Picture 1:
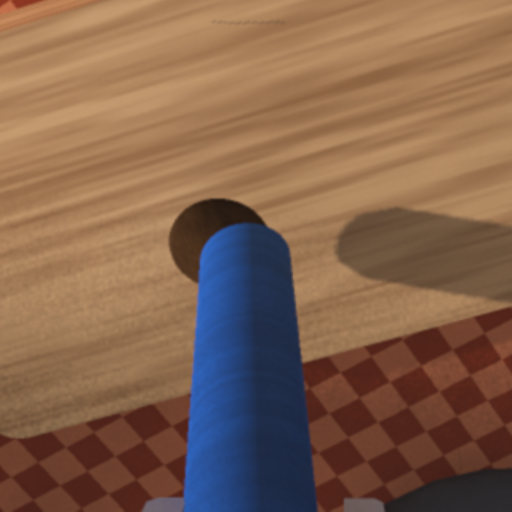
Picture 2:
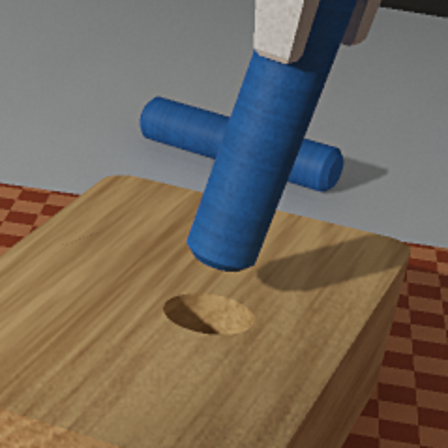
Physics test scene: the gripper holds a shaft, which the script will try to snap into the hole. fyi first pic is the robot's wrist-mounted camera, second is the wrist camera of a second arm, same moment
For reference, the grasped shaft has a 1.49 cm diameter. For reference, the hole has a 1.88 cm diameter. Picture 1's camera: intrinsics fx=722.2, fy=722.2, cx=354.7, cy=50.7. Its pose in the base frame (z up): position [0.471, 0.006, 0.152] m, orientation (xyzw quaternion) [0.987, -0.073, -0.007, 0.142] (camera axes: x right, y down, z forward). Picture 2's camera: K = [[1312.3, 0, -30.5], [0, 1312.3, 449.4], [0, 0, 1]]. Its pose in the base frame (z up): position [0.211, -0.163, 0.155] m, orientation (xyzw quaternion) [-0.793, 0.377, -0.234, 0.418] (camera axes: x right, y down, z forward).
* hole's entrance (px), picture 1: [220, 244]
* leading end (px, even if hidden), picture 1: [245, 252]
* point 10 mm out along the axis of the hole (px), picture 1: [210, 276]
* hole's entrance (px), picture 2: [208, 313]
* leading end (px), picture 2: [217, 260]
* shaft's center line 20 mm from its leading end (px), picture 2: [251, 169]
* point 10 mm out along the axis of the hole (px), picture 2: [216, 269]
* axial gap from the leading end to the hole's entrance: 8.9 mm
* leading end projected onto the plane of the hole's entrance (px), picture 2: [211, 298]
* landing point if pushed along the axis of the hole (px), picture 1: [252, 225]

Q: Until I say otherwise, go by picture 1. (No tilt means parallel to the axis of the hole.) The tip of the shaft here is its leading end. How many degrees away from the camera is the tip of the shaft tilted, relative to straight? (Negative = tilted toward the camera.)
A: -4°

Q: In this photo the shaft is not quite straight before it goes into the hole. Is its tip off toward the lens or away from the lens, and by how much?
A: Toward the lens, 4°

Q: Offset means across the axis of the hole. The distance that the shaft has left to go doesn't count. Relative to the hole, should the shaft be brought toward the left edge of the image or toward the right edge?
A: It should be brought toward the left edge.

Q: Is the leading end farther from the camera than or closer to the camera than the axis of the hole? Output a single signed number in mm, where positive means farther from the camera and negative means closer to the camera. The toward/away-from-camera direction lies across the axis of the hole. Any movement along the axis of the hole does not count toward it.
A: -5.4

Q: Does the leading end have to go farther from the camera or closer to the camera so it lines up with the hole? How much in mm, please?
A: 5.4 mm farther

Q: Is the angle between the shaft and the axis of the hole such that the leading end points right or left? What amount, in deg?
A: 10 degrees left
